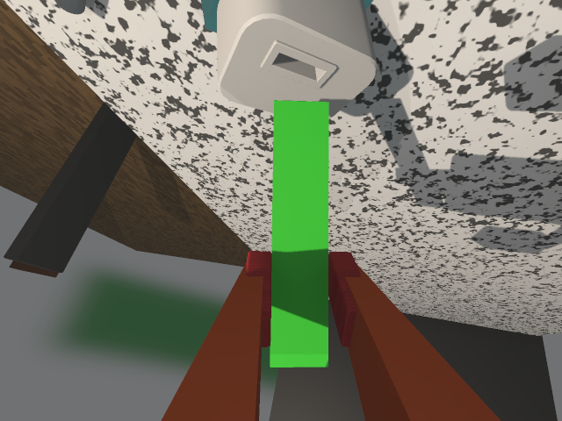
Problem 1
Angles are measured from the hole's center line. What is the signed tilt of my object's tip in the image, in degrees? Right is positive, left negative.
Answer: 6.7°
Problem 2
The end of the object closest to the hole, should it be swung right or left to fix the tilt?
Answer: It should be swung left.
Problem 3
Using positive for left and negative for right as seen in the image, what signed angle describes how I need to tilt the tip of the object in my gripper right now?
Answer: 6.7°
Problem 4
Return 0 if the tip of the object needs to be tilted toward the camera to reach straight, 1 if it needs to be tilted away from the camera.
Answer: 1
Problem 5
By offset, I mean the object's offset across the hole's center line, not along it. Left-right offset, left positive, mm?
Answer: 1 mm
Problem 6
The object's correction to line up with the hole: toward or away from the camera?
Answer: Toward
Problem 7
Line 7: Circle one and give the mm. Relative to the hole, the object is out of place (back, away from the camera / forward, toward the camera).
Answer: Back, away from the camera, 1 mm
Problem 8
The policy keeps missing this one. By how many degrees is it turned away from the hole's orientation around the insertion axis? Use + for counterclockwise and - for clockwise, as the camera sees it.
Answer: 26.9°
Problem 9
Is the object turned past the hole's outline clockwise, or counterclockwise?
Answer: counterclockwise
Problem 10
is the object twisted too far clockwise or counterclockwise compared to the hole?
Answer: counterclockwise
